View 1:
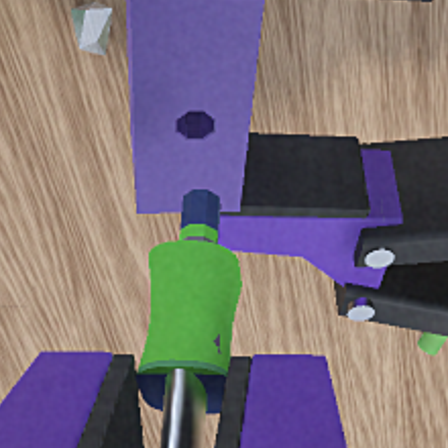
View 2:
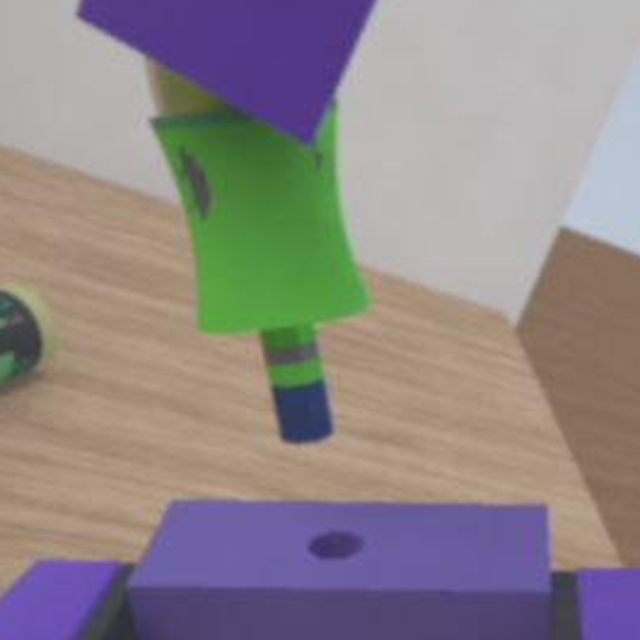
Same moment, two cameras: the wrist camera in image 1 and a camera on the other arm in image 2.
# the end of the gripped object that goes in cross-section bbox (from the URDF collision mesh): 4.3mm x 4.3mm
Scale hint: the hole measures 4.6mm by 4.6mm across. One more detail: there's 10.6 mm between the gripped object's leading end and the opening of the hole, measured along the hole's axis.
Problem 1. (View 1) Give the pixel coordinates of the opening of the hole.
(195, 126)

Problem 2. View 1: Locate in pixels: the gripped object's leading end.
(202, 199)

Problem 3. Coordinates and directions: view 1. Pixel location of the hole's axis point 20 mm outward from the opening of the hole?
(211, 254)

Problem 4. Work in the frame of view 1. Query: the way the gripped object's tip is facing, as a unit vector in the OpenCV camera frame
[0.01, -0.91, 0.41]

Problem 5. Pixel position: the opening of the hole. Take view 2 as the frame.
(335, 543)

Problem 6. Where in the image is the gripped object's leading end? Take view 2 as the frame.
(308, 436)

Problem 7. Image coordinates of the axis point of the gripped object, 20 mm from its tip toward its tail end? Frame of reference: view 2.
(259, 183)

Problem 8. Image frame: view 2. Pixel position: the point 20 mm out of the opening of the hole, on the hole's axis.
(315, 329)

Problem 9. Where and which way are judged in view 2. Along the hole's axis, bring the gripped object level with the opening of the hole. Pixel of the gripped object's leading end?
(319, 542)

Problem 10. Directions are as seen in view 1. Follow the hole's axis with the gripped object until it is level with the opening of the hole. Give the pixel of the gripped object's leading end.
(194, 134)

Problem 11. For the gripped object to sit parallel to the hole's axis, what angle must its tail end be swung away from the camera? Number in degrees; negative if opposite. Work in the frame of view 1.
-5

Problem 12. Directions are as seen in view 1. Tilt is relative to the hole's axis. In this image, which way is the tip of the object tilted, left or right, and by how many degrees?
Right, 10 degrees

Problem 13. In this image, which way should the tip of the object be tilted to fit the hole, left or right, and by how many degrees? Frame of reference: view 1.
Left, 10 degrees

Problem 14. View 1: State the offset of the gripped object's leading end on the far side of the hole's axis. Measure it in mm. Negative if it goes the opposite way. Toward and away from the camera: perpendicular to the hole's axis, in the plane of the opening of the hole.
1.5

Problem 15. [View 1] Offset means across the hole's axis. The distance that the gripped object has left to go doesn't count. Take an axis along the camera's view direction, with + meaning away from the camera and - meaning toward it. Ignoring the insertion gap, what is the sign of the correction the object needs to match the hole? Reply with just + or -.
-
